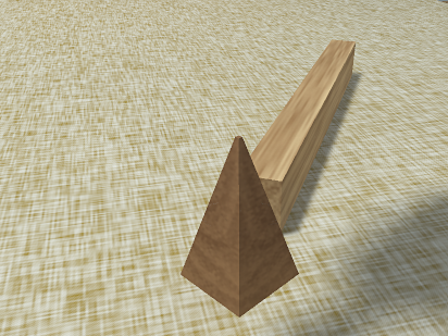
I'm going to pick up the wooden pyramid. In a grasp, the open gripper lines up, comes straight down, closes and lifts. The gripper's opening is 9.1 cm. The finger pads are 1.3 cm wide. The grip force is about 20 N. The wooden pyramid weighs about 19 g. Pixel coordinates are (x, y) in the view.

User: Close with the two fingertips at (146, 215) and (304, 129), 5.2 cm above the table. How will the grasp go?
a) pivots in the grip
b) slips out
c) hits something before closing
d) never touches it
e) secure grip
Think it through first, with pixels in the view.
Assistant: Way in: clear.
The fingers overlap it by 1.4 cm from their tips.
Width at the pads: 0.9 cm
Once gripped, the pads press on it about 15° from head-on.
Weight: about 19 g
Center of mass: (239, 242), 0.0 cm horizontally from the middle of where it's gripped
The pads can hold that.
Answer: e
